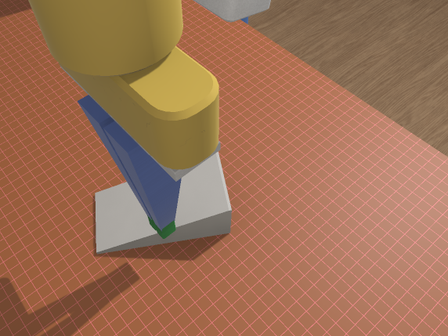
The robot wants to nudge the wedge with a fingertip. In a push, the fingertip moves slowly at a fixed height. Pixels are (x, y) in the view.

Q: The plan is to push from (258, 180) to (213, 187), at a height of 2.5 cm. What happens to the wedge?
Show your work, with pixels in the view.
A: In the view, it goes mostly left.
The center of mass is at (177, 202). Projected to the push's height, it's at (176, 194).
The push's line passes through the center of mass.
Pushing left, through the center of mass, slides it with almost no turn.
Answer: It slides along with almost no turn.
